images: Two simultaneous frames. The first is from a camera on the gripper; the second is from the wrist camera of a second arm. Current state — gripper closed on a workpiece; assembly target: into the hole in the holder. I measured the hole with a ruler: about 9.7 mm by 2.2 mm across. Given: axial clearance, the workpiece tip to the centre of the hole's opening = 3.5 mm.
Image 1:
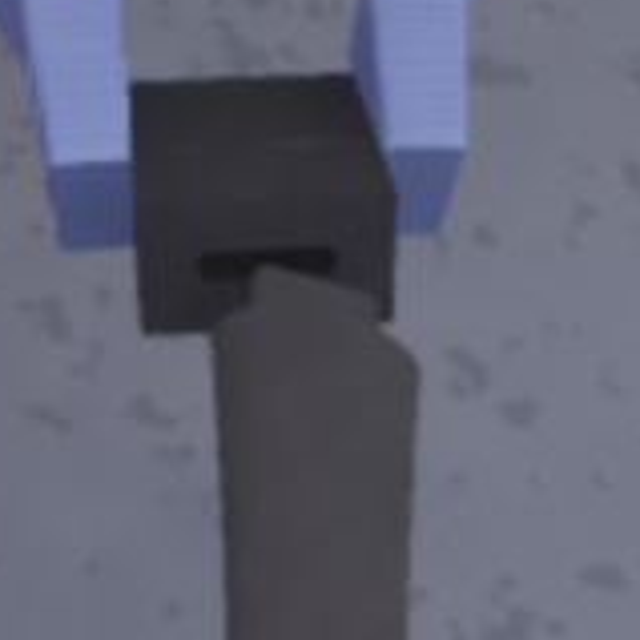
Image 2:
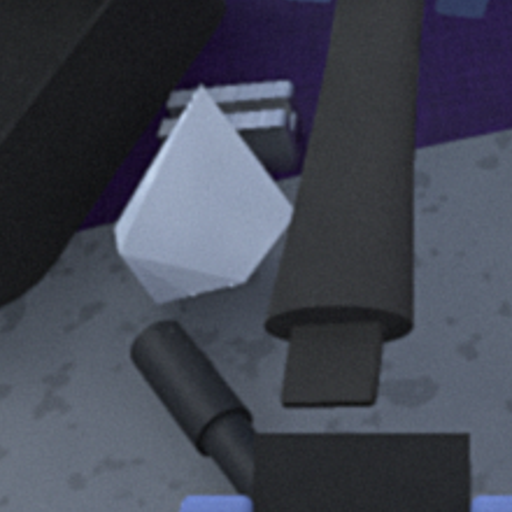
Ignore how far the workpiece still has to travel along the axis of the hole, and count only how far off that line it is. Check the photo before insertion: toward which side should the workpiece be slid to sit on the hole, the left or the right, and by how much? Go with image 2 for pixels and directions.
The right, 3 mm

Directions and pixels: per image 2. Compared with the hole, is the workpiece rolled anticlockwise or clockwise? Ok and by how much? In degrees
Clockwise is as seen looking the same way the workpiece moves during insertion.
clockwise, 19 degrees

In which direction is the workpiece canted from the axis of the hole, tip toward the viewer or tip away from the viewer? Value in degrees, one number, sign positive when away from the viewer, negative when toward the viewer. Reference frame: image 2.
-10

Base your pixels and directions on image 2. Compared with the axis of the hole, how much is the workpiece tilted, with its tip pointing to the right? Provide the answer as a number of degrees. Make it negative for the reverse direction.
-6

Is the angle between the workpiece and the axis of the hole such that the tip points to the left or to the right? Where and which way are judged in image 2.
left

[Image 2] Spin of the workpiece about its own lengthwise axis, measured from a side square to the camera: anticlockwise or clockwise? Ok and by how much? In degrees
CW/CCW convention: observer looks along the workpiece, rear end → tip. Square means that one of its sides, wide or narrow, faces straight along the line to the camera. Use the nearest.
clockwise, 22 degrees
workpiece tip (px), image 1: [316, 287]
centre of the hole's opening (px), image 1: [267, 265]
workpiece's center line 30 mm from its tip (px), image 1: [317, 617]
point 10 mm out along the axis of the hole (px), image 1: [282, 335]
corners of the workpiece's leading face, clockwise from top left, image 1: [260, 263], [377, 296], [370, 310], [254, 278]
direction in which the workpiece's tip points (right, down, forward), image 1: [-0.01, -0.79, 0.62]
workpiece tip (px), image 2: [327, 404]
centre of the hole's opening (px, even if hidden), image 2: [361, 444]
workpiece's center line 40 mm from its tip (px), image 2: [373, 52]
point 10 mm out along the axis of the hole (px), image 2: [361, 332]
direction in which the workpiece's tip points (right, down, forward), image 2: [-0.11, 0.93, -0.35]
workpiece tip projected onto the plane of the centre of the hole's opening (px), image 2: [327, 444]
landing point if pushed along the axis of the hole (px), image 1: [310, 263]

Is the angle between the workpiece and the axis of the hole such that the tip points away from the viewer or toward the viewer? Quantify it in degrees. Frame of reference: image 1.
toward, 8 degrees

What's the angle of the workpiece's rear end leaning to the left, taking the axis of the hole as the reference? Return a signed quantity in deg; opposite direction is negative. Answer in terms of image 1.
8
